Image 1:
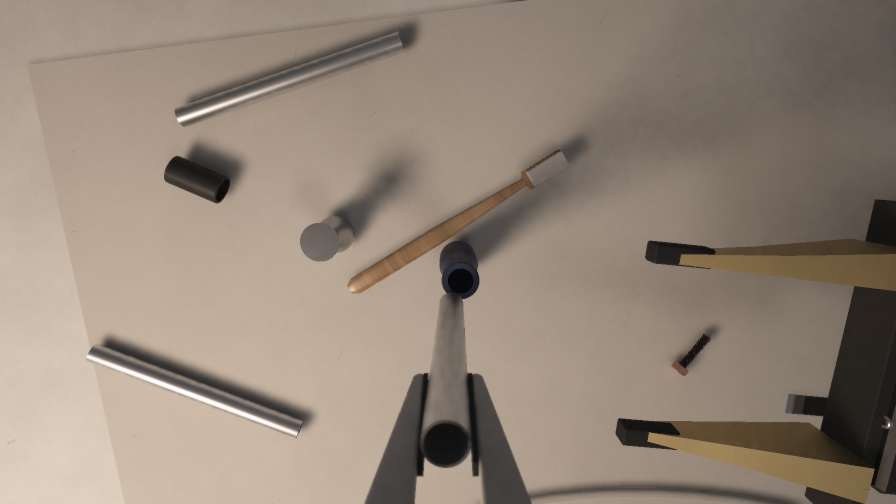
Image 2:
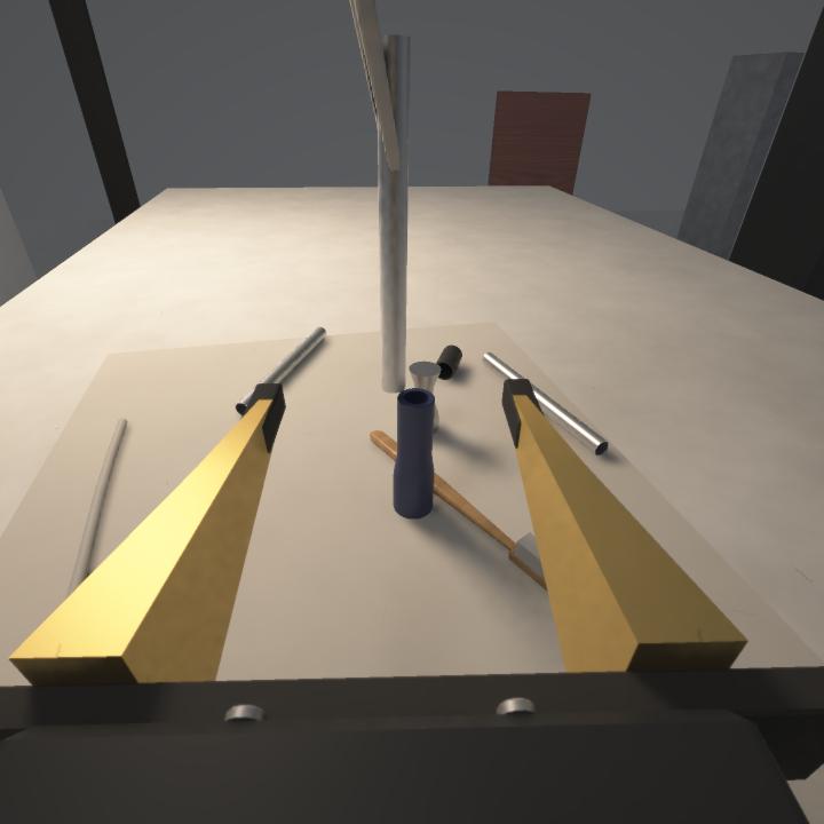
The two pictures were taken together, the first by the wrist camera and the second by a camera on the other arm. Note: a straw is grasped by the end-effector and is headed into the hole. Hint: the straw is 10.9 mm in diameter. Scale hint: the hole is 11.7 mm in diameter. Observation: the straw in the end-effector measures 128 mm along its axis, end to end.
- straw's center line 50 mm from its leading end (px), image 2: (393, 279)
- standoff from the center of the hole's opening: 0.0033 m
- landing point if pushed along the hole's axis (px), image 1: (451, 302)
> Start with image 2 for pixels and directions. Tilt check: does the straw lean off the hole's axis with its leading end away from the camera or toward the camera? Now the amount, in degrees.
toward, 1°
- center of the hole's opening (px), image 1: (460, 280)
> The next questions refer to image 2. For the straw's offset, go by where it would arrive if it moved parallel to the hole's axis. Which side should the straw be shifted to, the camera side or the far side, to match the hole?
The camera side, 3.1 mm.
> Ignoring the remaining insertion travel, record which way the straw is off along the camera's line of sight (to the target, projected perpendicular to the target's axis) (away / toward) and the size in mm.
Away, 3.1 mm
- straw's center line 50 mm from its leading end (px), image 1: (449, 336)
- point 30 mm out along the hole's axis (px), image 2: (417, 337)
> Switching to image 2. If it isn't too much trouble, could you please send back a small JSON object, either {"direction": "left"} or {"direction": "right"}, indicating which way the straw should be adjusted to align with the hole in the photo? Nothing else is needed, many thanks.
{"direction": "right"}
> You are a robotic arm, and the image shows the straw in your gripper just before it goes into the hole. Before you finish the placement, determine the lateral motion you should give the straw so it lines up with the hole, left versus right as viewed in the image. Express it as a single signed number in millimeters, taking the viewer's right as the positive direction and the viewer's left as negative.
+10.5 mm
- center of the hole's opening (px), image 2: (416, 397)
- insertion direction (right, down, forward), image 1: [0.00, -0.14, 0.99]
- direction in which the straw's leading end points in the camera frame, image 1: [0.02, -0.14, 0.99]
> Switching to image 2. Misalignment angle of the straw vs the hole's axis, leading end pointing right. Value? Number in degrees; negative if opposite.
0
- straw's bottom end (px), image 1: (451, 304)
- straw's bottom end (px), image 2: (393, 387)
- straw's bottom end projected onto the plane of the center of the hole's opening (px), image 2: (393, 393)
